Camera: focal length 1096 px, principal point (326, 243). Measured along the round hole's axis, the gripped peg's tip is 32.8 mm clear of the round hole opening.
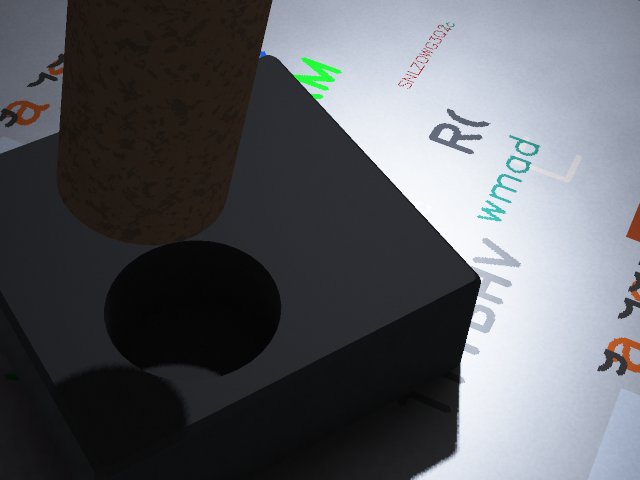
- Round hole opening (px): (193, 306)
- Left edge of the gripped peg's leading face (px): (56, 177)
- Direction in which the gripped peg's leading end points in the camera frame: [-0.22, 0.66, 0.72]
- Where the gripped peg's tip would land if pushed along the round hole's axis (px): (156, 304)
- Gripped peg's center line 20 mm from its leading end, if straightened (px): (133, 87)
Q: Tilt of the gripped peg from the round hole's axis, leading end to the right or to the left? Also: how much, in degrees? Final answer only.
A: 10 deg left
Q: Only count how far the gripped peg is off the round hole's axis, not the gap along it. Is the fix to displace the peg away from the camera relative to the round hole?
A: No
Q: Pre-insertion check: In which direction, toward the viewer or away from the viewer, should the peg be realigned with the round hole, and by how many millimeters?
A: Toward the viewer, 1.3 mm
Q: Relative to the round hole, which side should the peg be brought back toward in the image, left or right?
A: Right
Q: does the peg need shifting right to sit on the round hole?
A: yes
